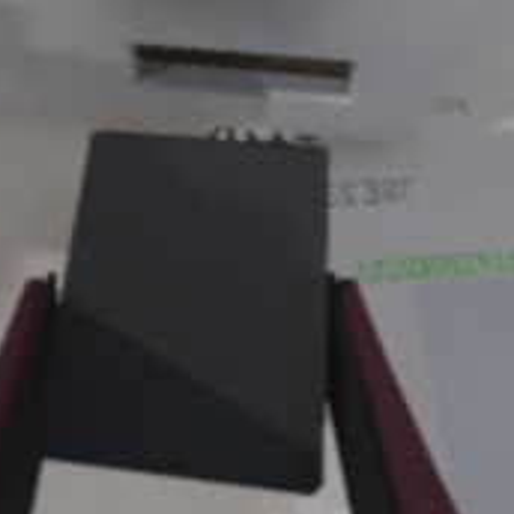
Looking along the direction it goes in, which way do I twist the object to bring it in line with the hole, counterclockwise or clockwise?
Twist it 3.0° clockwise.
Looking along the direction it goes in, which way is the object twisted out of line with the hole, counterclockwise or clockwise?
It's twisted 3.0° counterclockwise out of line.
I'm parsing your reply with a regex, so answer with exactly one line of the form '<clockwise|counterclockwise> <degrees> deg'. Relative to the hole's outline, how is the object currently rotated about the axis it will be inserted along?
counterclockwise 3.0 deg
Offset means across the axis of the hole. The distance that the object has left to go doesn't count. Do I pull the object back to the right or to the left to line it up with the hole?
right
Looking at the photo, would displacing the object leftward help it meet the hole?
No
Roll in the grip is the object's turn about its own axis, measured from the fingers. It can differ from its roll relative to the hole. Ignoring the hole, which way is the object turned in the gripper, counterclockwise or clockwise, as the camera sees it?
It's turned counterclockwise in the gripper.
